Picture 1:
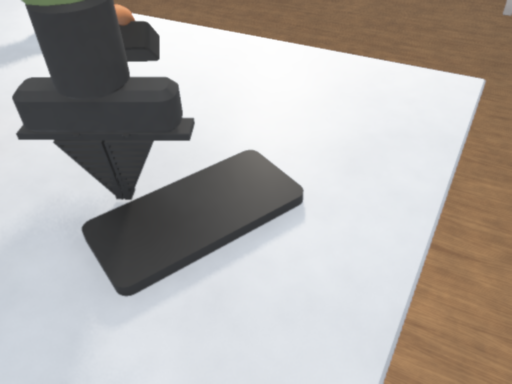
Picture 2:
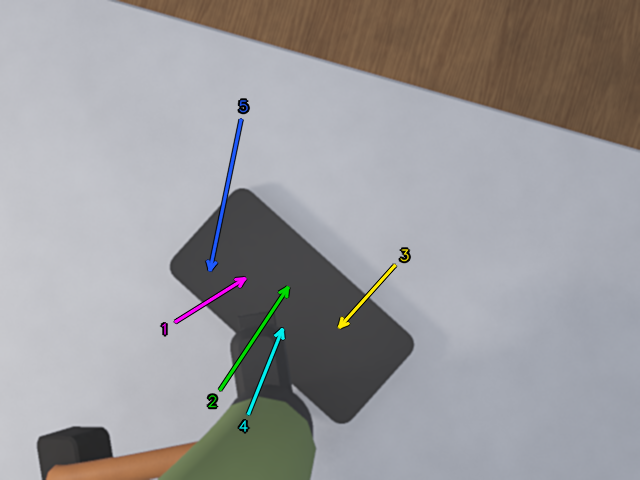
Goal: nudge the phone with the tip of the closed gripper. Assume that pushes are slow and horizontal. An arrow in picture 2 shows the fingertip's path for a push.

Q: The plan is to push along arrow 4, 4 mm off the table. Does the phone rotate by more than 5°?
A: No.
